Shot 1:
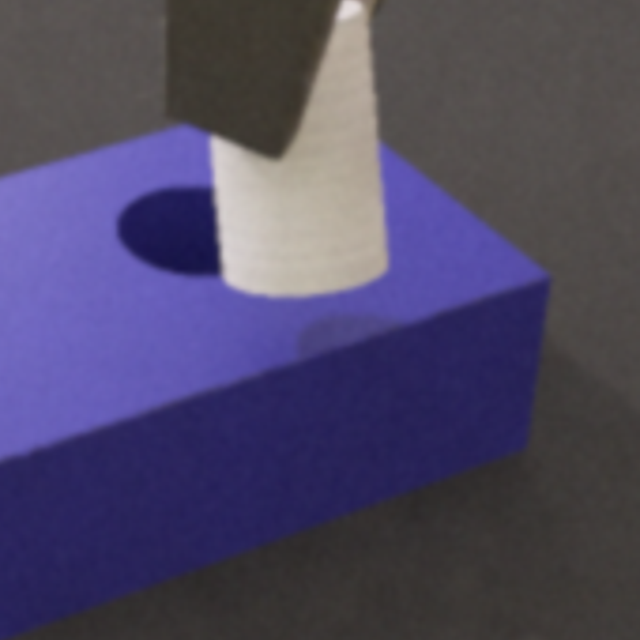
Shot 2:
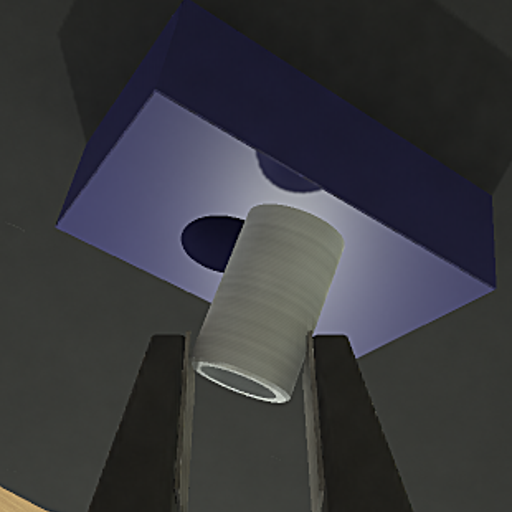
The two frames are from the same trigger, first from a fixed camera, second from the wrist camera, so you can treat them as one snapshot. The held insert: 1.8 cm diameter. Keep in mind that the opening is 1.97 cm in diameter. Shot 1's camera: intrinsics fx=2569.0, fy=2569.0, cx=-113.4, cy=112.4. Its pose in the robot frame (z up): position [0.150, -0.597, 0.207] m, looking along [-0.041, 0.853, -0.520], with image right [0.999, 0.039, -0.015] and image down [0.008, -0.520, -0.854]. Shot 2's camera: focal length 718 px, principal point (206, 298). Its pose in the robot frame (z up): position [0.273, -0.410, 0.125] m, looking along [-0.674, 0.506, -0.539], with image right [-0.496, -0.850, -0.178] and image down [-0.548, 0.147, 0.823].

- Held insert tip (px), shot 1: (305, 269)
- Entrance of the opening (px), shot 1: (198, 230)
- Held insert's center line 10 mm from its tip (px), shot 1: (297, 183)
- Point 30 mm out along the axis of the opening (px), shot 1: (210, 12)
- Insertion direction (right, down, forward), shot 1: [0.01, 0.85, 0.52]
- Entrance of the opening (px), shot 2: (227, 246)
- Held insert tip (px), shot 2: (295, 231)
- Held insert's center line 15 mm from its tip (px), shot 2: (266, 306)
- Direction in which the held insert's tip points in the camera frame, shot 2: [0.36, -0.89, 0.27]
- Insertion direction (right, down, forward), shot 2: [0.18, -0.82, 0.54]
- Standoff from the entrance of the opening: 9.3 mm
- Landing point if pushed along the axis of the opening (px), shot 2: (301, 192)
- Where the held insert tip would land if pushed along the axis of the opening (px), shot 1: (300, 337)

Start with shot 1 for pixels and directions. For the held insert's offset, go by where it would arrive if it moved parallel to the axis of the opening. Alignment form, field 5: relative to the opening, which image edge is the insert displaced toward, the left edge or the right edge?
Right edge

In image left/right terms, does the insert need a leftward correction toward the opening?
Yes

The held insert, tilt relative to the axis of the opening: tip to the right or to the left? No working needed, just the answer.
Right

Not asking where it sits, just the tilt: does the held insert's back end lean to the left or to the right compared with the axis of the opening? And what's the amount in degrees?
9° left

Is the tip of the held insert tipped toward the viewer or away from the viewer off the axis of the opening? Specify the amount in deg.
17° toward

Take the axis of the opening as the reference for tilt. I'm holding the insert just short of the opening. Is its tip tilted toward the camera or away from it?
Toward the camera.

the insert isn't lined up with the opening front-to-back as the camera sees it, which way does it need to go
back, away from the camera

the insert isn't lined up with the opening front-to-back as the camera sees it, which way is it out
forward, toward the camera

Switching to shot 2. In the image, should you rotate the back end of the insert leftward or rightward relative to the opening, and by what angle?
Rightward, 11°

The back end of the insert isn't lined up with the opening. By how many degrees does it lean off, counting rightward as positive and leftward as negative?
-11°
